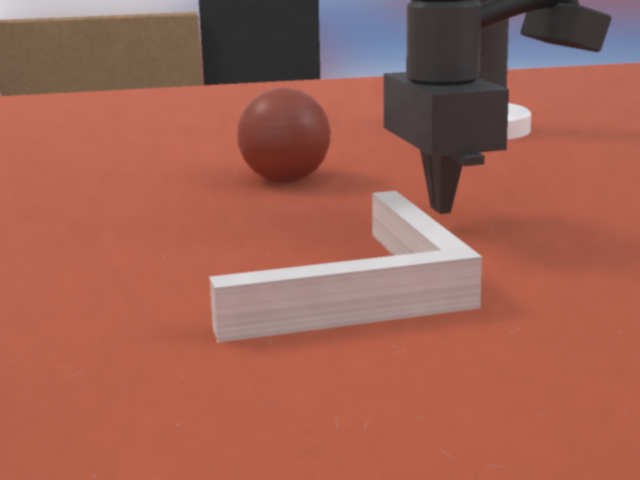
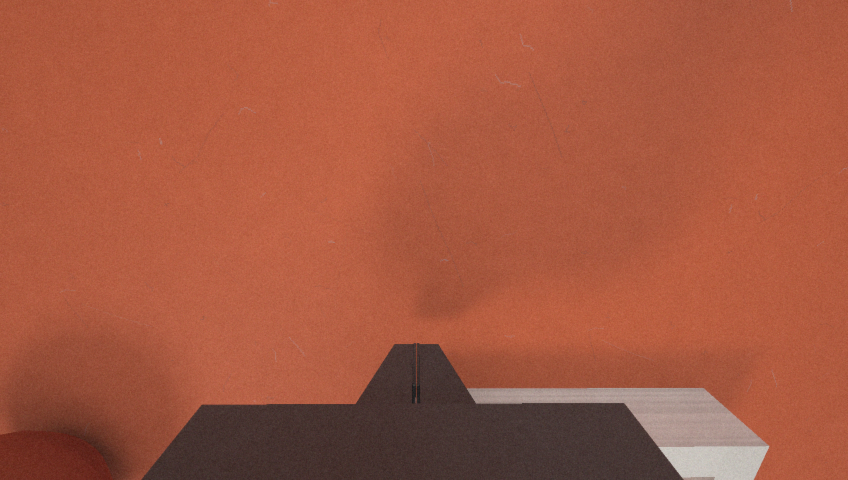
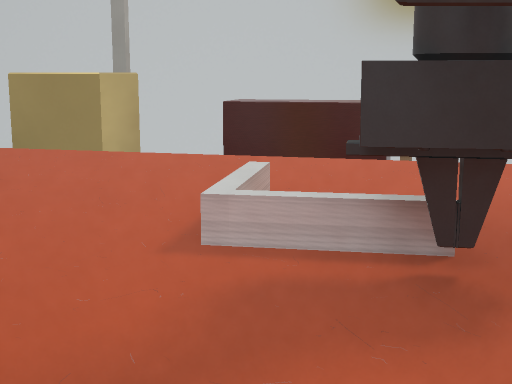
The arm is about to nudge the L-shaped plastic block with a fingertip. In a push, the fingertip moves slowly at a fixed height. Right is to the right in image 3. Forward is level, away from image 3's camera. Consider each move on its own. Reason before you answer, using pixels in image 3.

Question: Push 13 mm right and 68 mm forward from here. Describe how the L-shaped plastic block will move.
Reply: Center of mass: (282, 207)
Path: (454, 246) to (441, 215)
Looking along the push, its line passes 91 mm right of the center of mass.
Pushing on the right turns it counterclockwise.
Answer: It slides, and turns counterclockwise by about 20° (seen from above).

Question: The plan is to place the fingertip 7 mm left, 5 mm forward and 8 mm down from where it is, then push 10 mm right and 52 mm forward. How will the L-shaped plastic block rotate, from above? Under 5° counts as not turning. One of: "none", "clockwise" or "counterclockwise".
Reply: Center of mass: (282, 207)
Path: (436, 260) to (428, 234)
Looking along the push, its line passes 84 mm right of the center of mass.
Pushing on the right turns it counterclockwise.
Answer: counterclockwise

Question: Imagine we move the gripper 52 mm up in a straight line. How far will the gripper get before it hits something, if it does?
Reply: Path of the gripper's tip: (454, 246) to (460, 133)
Height above the table: 13 mm to 65 mm
Nothing is in the way.
Answer: All the way

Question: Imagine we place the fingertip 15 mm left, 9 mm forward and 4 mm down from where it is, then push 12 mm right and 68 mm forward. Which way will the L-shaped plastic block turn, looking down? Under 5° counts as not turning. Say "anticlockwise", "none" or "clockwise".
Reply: Center of mass: (282, 207)
Path: (417, 249) to (410, 219)
Looking along the push, its line passes 75 mm right of the center of mass.
Pushing on the right turns it counterclockwise.
Answer: anticlockwise

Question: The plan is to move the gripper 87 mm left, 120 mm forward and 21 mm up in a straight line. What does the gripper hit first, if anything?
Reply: Path of the gripper's tip: (454, 246) to (264, 166)
Height above the table: 13 mm to 34 mm
After 37 mm, a finger hits the L-shaped plastic block at (397, 199).
Answer: The L-shaped plastic block

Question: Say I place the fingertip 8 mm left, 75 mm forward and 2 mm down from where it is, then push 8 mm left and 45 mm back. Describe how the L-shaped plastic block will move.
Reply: Center of mass: (282, 207)
Path: (402, 217) to (405, 235)
Looking along the push, its line passes 70 mm left of the center of mass.
Pushing on the left turns it clockwise.
Answer: It slides, and turns clockwise by about 15° (seen from above).
